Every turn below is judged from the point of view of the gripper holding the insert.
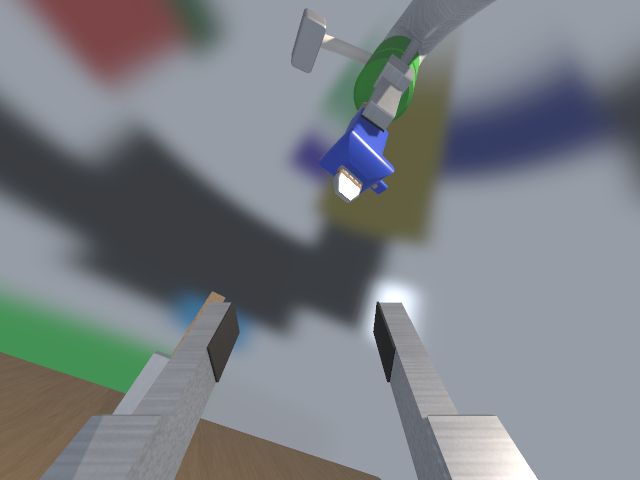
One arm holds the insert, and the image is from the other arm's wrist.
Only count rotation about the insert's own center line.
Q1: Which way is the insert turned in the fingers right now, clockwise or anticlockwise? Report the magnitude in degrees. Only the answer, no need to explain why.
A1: 12 deg anticlockwise

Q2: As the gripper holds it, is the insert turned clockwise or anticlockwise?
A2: Anticlockwise
